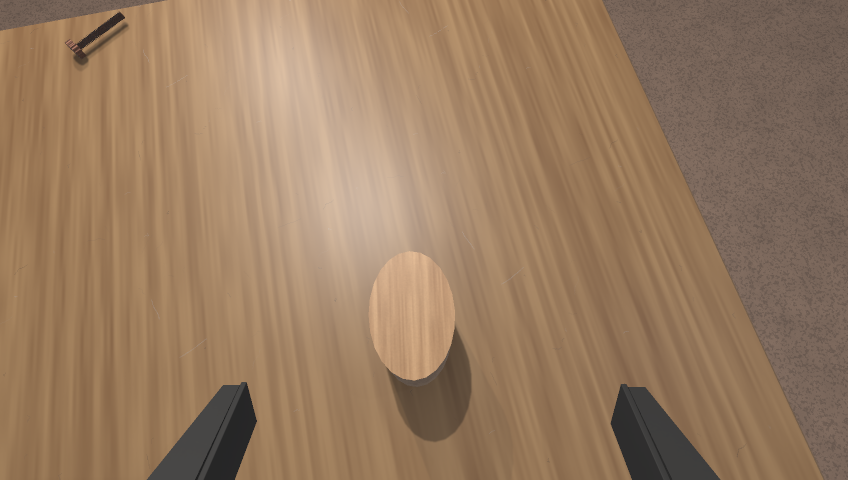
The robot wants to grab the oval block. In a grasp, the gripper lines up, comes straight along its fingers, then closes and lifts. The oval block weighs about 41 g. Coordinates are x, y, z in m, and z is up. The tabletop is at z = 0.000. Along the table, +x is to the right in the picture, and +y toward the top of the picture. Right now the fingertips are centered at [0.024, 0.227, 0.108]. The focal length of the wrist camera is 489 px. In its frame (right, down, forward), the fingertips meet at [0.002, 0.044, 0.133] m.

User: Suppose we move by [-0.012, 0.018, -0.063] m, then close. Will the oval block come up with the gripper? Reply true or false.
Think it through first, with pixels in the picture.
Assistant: Open fingertips: [282, 360] and [525, 361]
Their height above the table: 0.045 m
Way in: clear.
The fingers overlap it by 0.004 m from their tips.
They meet a corner or a slope.
That's too steep for friction to hold.
Answer: false
